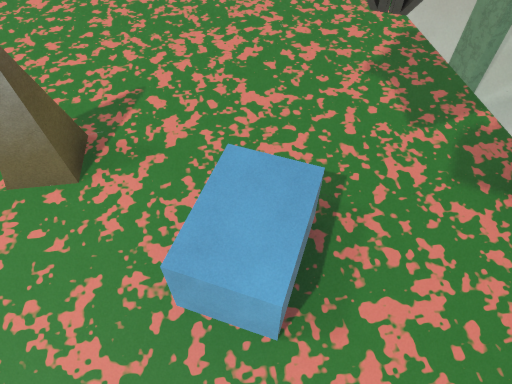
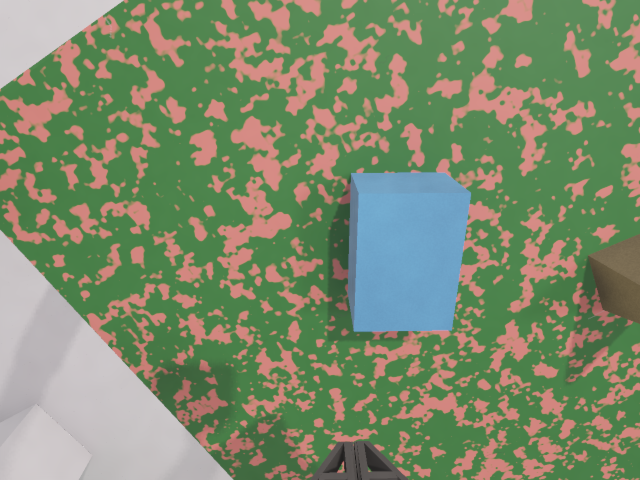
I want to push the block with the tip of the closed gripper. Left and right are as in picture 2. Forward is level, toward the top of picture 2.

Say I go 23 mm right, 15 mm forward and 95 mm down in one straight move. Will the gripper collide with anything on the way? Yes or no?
Yes
